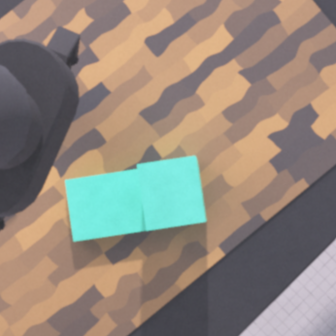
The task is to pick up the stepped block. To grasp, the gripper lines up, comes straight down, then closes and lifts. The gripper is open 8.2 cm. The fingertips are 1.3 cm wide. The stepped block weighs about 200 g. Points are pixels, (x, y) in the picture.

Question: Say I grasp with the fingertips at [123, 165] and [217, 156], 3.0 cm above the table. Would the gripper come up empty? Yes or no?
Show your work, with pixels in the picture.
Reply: Way in: clear.
The fingers overlap it by 3.5 cm from their tips.
Width at the pads: 4.8 cm
Once gripped, the pads press on it head-on.
Weight: about 200 g
Center of mass: [159, 196], 3.0 cm horizontally from the middle of where it's gripped
The pads can hold that.
Answer: No
